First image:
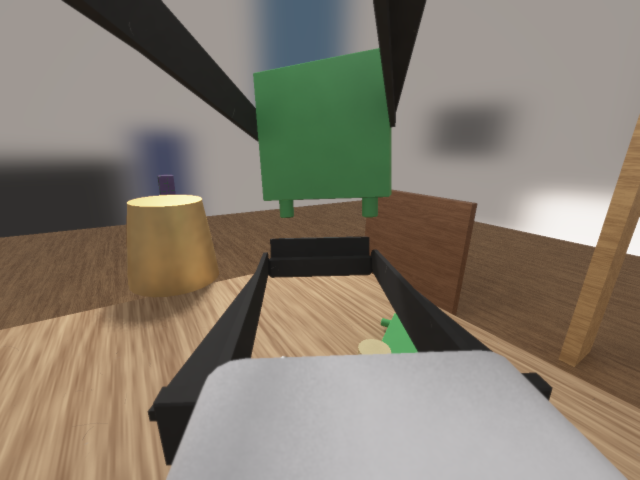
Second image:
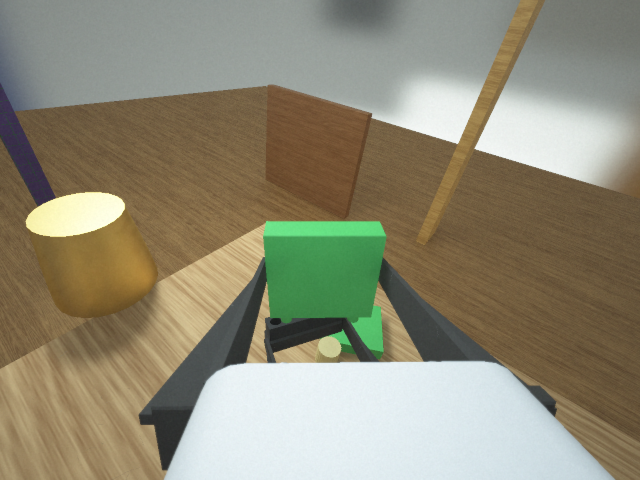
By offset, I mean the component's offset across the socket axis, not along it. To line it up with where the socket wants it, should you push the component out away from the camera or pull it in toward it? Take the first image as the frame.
Push out
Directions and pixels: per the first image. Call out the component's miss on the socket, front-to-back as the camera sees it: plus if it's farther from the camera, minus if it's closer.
-24 mm
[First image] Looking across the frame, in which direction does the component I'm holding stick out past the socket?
To the right.
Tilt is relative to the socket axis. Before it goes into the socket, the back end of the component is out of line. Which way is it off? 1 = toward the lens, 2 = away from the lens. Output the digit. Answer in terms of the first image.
1
